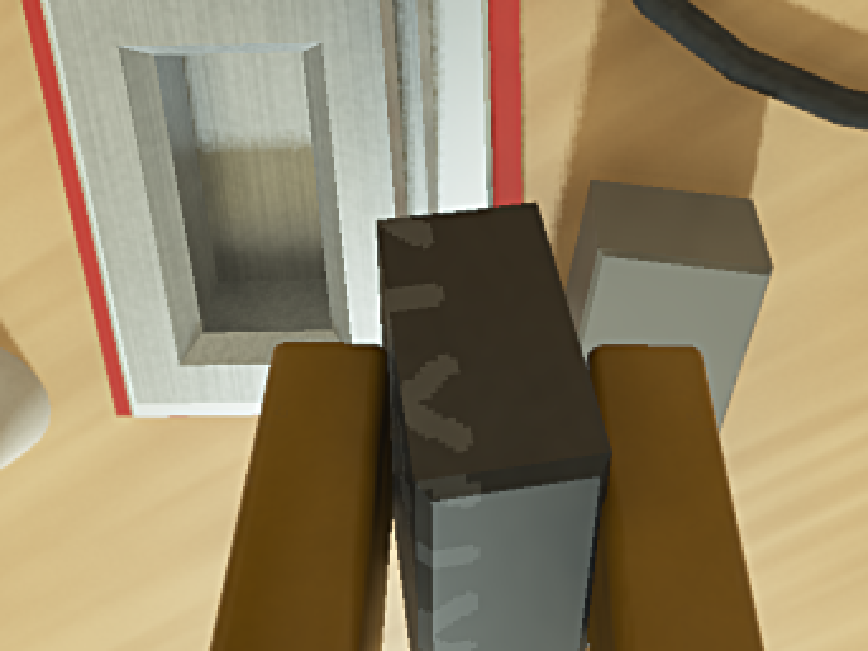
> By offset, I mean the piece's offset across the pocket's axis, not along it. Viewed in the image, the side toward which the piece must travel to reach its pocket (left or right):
Left
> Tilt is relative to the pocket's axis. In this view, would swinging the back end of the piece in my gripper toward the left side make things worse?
No
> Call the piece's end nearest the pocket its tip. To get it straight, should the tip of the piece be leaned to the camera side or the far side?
Lean it 5.6° to the far side.
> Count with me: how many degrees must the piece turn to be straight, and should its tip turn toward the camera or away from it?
5.6 degrees, away from the camera.
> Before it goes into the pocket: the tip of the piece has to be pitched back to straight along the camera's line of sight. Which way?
Away from the lens
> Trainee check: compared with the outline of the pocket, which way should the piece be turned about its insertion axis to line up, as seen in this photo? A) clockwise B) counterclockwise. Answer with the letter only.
B
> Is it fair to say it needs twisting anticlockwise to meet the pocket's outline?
Yes
